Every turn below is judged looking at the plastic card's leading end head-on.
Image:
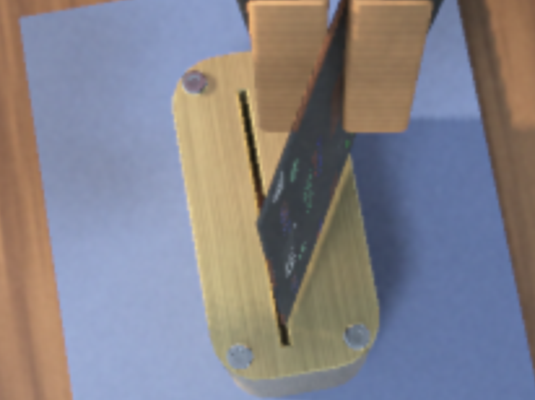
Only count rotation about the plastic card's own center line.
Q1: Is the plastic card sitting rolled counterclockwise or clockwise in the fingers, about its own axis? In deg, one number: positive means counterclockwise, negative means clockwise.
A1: 20
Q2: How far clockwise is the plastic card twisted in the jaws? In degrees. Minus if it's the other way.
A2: -20
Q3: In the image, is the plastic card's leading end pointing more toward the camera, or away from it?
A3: Away
